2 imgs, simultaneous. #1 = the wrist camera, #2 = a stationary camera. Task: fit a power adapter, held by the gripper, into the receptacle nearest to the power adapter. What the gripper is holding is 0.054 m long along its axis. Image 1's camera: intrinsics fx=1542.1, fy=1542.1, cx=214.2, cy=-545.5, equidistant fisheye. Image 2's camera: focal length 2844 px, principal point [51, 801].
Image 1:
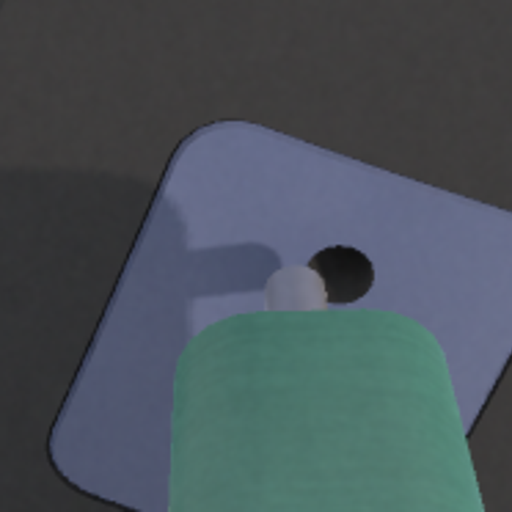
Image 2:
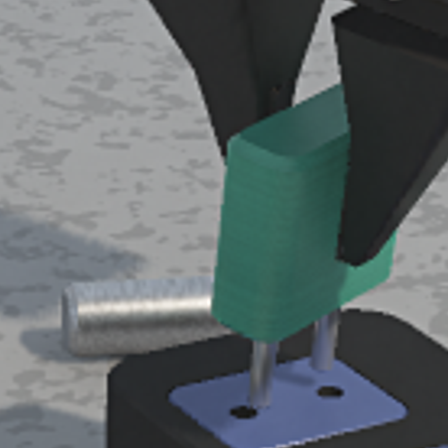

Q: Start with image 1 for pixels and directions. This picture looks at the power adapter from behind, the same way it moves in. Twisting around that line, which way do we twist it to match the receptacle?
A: Clockwise.
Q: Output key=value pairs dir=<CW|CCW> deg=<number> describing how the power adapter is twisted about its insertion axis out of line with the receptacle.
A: dir=CCW deg=21
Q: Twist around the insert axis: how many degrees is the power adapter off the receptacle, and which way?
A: 21°, counterclockwise
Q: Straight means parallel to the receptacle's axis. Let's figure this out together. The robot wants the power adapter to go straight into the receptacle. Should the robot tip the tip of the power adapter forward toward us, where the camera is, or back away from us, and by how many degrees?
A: Back away from us, 2 degrees.
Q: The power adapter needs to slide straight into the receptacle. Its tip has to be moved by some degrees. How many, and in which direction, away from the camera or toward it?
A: 2 degrees, away from the camera.
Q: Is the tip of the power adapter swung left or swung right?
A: It's swung left.
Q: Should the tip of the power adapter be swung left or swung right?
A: It should be swung right.
